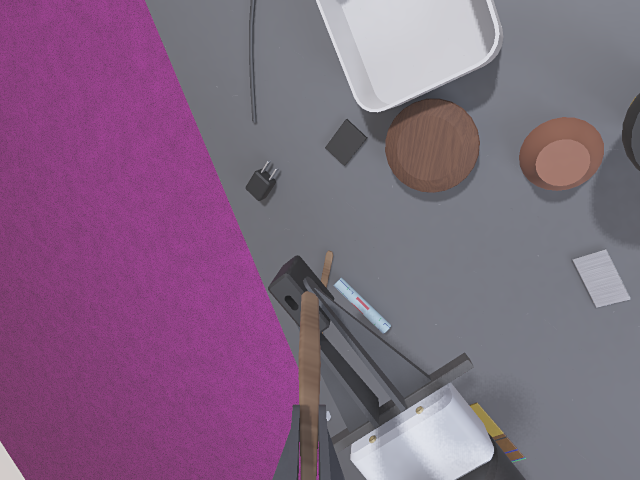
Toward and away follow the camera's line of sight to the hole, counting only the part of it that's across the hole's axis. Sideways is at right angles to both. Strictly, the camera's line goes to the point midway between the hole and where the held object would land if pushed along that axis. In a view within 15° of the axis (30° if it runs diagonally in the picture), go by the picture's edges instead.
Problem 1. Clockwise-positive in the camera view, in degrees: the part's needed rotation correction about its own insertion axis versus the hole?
28°
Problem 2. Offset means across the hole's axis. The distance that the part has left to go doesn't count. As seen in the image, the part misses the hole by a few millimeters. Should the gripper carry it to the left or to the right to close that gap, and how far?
To the left, 8 mm
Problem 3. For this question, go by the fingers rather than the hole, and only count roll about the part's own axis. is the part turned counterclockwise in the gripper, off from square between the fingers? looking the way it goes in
no
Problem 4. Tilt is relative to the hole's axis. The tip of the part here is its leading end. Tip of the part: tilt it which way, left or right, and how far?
9° to the right
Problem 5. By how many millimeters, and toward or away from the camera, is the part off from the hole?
16 mm toward the camera.
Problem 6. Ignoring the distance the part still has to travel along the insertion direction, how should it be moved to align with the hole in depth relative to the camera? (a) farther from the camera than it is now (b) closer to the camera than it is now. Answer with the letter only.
a
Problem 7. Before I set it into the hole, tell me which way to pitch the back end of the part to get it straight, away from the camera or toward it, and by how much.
Toward the camera by 6°
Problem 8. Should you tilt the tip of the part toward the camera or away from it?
away
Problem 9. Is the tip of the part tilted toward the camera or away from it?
toward
